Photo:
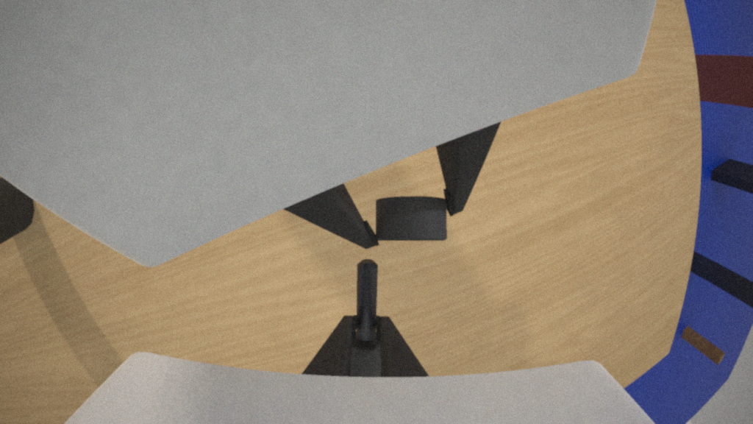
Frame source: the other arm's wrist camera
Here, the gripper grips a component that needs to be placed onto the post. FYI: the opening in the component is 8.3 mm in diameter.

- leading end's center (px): (411, 240)
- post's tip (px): (367, 261)
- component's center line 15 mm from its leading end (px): (411, 201)
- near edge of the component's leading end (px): (413, 240)
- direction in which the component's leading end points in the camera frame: [0.00, 1.00, -0.07]
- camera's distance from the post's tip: 13.2 cm
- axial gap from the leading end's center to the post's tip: 8.2 mm
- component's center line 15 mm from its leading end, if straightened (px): (413, 201)
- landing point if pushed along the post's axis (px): (410, 261)

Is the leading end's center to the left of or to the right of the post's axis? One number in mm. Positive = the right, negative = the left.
16.3

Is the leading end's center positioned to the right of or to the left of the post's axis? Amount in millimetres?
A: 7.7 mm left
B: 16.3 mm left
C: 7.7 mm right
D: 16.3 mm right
D

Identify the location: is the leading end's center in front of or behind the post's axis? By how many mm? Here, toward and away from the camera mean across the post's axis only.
behind, 1.8 mm

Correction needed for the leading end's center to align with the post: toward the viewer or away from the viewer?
toward

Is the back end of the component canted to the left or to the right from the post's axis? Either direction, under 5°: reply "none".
none

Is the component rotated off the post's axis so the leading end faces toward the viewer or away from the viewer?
toward

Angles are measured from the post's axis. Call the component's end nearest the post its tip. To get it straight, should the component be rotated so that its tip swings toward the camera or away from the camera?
Away from the camera
